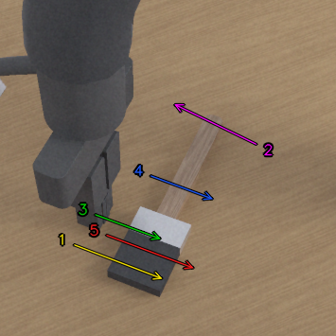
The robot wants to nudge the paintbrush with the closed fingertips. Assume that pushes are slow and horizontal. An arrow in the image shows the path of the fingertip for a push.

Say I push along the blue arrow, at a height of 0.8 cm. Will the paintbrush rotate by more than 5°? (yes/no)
yes
